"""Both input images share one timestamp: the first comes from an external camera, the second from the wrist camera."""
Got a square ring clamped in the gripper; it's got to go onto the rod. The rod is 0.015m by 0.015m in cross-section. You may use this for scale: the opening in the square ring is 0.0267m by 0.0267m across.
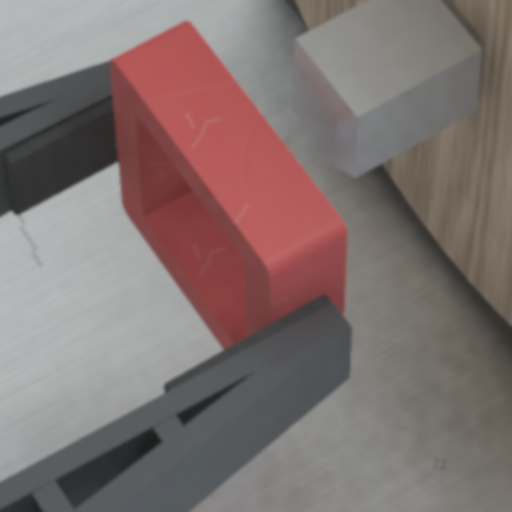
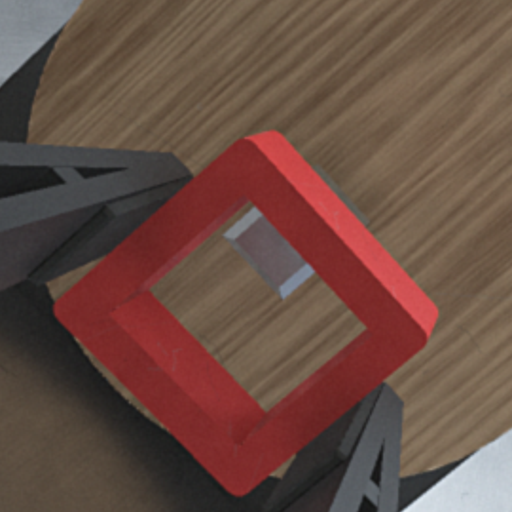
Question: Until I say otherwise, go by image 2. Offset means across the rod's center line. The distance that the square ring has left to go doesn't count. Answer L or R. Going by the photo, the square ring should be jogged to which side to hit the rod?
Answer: L

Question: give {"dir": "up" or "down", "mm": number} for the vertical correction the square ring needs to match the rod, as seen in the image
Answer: {"dir": "up", "mm": 6.4}

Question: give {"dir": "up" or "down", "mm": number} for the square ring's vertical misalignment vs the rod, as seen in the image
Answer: {"dir": "down", "mm": 6.4}
